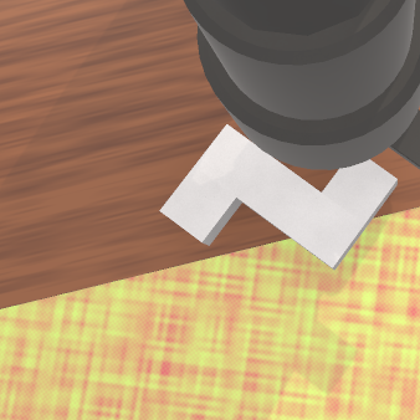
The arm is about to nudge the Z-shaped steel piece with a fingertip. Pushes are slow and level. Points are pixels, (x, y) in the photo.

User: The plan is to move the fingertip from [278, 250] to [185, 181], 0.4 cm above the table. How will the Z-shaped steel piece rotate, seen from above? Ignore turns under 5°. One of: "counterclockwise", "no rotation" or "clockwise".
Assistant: clockwise
